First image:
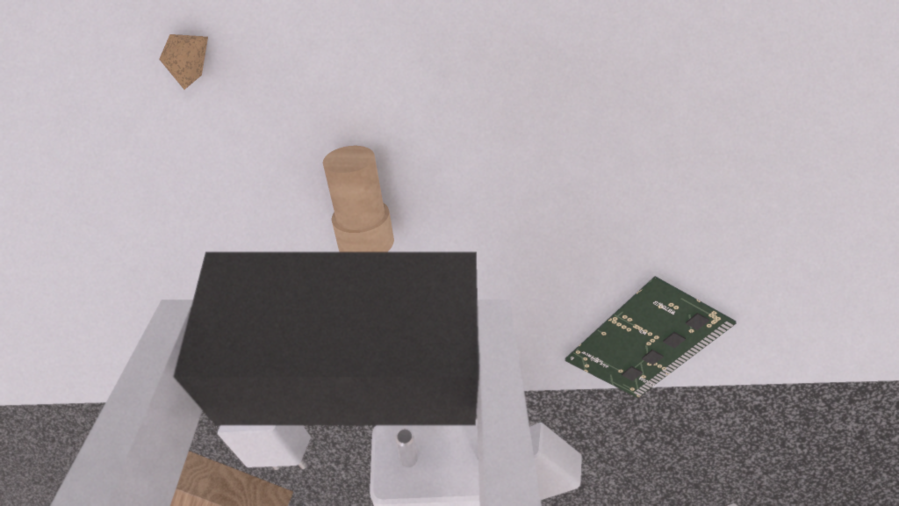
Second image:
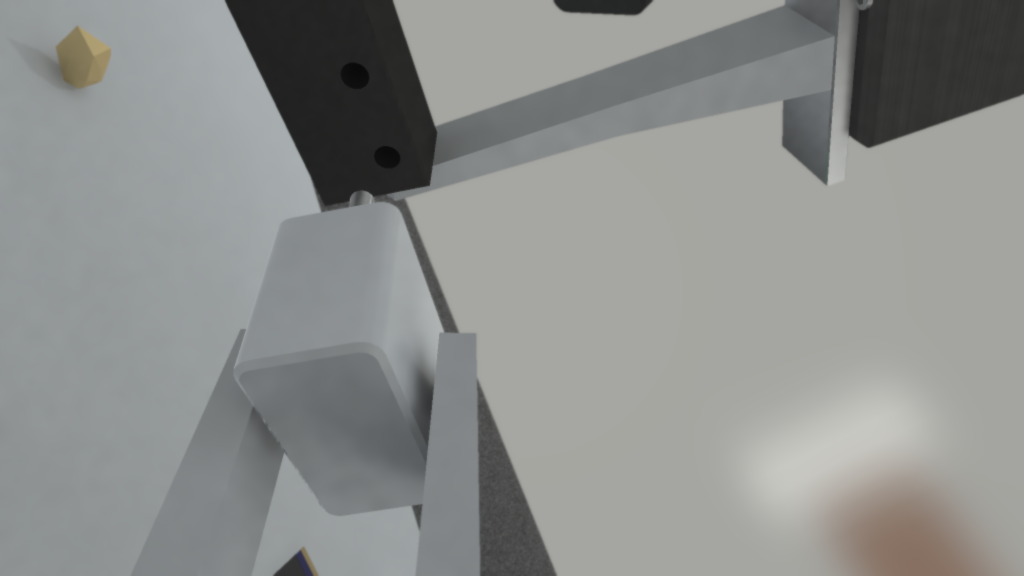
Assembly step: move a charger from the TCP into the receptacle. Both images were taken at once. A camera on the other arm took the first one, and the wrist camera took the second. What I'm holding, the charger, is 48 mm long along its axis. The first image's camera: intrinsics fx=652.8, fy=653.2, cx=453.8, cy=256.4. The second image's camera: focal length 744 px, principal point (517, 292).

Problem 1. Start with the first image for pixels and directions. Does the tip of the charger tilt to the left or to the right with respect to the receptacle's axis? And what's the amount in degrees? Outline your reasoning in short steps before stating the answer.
Tip at (446, 434)
30 mm back along its center line: (448, 477)
If it were straight, that would be at (447, 472)
The difference has a component of 0.0 px to the left
At about 3.78 px/mm, that's 0.0 / 3.78 = 0.0 mm
Its tail end leans asin(0.0 / 30) = 0° that way
So: 0 degrees
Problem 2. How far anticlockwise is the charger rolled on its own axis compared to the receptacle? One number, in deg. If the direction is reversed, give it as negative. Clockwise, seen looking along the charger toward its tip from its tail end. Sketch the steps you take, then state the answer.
Across its tip, its midline runs from (395, 436) to (497, 432)
Matched to the receptacle, that would run from (395, 434) to (497, 434)
So it's rolled about 2° clockwise
So: -2
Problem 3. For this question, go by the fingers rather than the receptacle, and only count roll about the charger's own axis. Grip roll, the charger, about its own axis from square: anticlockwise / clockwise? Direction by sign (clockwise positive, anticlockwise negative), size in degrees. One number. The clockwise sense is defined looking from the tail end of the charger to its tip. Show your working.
Across its tip, its midline runs from (395, 436) to (497, 432)
Square in the fingers, that would run from (396, 447) to (495, 422)
So it's rolled about 12° anticlockwise
So: -12
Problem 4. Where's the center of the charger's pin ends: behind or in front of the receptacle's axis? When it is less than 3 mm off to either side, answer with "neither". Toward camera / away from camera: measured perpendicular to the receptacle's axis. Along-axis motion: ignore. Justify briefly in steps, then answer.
The first image: tip at (446, 434), receptacle at (379, 394)
The second image: tip at (378, 238), receptacle at (371, 118)
Let g be the gap along the axis, d the offset away from the first image's camera, and s the offset to the right in the first image
s ≈ 12.7 mm
In the first image it looks 12.7 mm out along the axis: 0.39 g - 0.91 d + 0.11 s = 12.7
In the second image it looks 21.4 mm out along the axis: 0.51 g + 0.35 d + 0.79 s = 21.4
Solving: g = 23.8 mm, d = -2.2 mm
So: neither
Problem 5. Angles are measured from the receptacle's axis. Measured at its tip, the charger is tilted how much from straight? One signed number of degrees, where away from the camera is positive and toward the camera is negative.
+2°
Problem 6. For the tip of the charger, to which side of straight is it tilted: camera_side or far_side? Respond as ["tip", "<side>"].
["tip", "far_side"]
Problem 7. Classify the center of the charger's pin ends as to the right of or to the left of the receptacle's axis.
right
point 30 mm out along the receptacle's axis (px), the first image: (391, 443)
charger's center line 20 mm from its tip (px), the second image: (368, 310)
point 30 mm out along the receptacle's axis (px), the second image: (348, 204)
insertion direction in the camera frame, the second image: [-0.01, -0.67, 0.74]
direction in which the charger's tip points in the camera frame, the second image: [-0.05, -0.67, 0.74]
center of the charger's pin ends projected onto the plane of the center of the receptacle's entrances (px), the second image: (392, 170)
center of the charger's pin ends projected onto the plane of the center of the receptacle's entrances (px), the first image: (445, 394)
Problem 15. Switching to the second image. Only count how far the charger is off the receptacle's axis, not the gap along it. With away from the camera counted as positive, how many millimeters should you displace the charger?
-11.0 mm
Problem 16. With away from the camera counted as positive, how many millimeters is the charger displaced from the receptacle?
11.0 mm
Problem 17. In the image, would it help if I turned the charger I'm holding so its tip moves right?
Yes
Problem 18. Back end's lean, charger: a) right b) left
a
